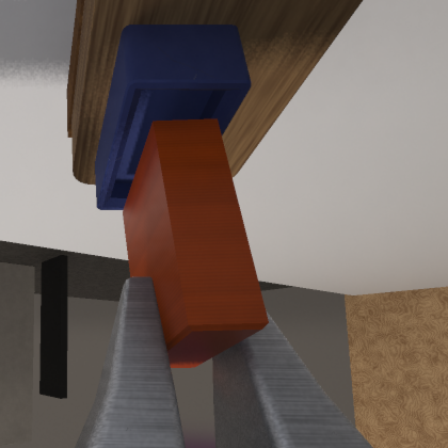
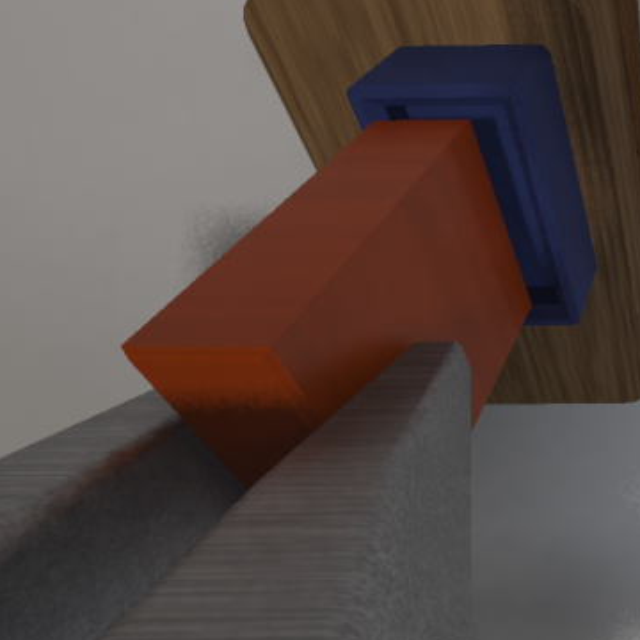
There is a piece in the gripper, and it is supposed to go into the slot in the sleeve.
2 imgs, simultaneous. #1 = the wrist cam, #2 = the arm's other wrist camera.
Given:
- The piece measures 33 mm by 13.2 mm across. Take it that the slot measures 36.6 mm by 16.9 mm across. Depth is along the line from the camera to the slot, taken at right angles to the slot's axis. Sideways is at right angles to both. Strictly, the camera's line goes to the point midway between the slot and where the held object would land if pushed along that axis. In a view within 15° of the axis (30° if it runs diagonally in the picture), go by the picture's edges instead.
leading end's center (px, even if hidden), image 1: (161, 170)
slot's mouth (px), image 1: (158, 160)
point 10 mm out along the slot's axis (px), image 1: (162, 194)
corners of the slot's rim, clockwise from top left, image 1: (142, 96), (227, 97), (169, 204), (110, 203)
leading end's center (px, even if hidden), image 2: (463, 219)
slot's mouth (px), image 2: (477, 223)
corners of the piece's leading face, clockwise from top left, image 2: (386, 123), (468, 123), (527, 298), (459, 298)
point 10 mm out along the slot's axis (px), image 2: (454, 261)
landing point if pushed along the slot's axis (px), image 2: (467, 213)
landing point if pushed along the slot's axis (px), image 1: (161, 164)

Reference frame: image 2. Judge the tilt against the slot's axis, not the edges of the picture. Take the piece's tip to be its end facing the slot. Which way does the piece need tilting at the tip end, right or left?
Left

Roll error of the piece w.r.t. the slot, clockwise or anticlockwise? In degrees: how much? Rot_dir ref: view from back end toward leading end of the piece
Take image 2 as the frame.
anticlockwise, 1°

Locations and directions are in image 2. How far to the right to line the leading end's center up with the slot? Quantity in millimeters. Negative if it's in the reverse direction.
1.9

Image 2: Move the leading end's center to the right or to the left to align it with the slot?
right

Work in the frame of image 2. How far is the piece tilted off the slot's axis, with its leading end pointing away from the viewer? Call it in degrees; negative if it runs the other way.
-2

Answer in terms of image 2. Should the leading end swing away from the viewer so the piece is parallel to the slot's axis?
yes

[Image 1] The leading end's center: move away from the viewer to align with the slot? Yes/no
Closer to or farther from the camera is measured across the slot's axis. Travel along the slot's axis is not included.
no
